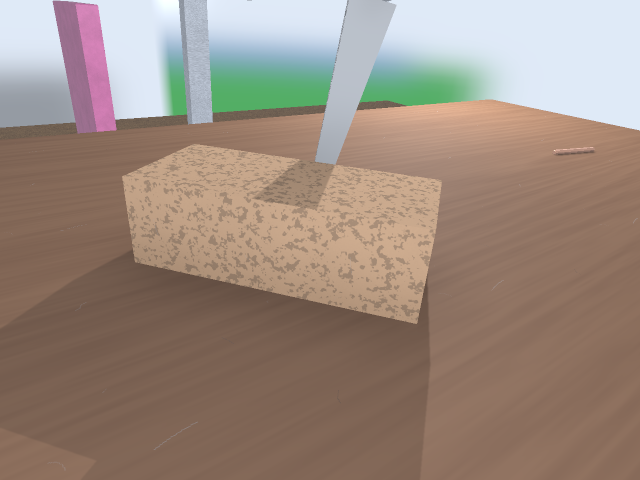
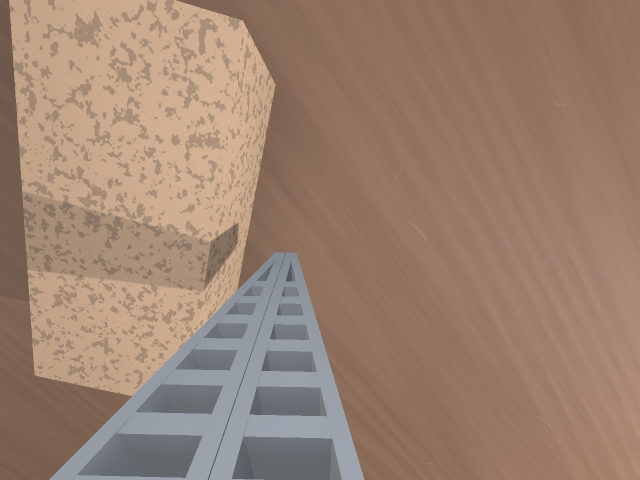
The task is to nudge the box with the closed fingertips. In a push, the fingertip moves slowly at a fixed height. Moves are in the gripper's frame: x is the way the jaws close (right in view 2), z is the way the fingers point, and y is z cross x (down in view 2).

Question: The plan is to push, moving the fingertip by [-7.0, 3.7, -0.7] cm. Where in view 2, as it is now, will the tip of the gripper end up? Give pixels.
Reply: [145, 335]

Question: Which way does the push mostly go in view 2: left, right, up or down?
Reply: left

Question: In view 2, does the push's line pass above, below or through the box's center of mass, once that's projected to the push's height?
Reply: Below it

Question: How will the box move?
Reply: It slides, and turns clockwise by about 25° (seen from above).

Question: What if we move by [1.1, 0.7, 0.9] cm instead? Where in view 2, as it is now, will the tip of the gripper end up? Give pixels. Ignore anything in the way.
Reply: [313, 267]

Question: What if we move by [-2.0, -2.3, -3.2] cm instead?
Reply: [194, 254]
